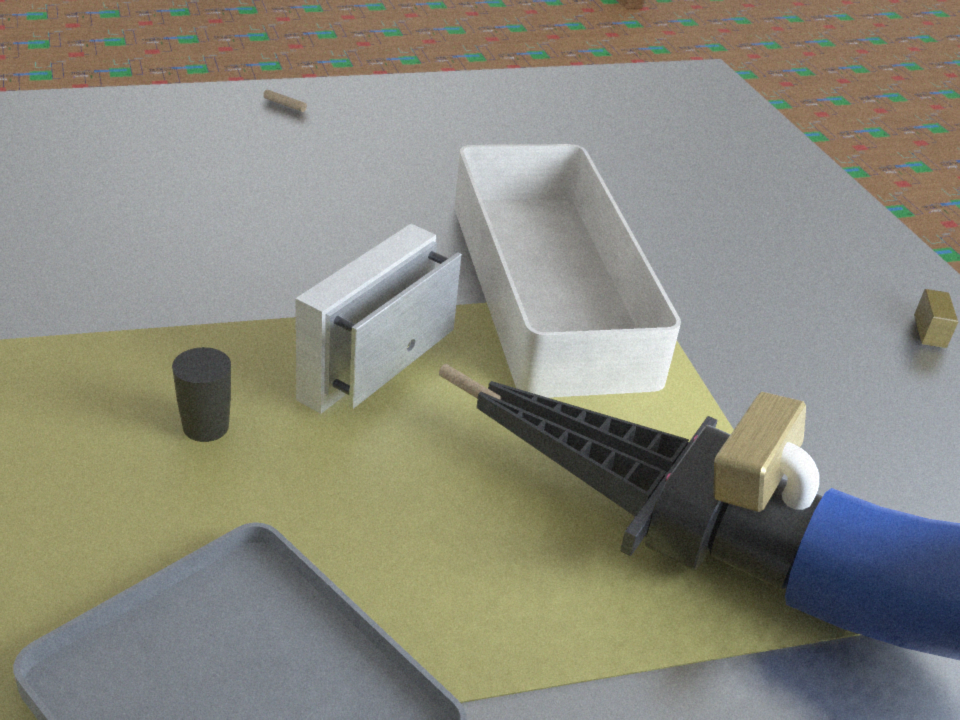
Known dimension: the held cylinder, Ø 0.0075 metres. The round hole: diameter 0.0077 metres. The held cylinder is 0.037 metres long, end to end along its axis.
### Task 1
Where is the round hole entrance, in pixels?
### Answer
(411, 345)
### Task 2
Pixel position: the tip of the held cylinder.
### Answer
(443, 369)
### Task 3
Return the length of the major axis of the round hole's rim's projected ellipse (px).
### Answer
14 px
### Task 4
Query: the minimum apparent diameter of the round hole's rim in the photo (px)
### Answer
6 px
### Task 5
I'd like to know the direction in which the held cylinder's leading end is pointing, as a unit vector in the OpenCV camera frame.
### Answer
[-0.77, -0.45, 0.46]
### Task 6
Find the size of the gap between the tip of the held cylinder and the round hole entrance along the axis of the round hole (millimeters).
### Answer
27 mm
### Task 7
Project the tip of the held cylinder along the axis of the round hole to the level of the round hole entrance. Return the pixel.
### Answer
(403, 349)
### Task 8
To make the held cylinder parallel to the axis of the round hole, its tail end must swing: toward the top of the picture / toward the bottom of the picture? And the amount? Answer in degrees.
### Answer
Up, 3.8°
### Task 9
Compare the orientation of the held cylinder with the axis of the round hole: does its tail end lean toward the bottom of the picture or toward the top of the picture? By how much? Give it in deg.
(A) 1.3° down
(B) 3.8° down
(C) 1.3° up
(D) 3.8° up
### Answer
B
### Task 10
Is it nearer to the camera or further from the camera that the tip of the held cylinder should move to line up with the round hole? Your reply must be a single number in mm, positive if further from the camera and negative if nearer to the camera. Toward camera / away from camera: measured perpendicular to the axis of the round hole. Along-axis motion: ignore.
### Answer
6
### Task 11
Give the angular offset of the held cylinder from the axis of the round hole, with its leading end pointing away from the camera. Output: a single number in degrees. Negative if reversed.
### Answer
4.3
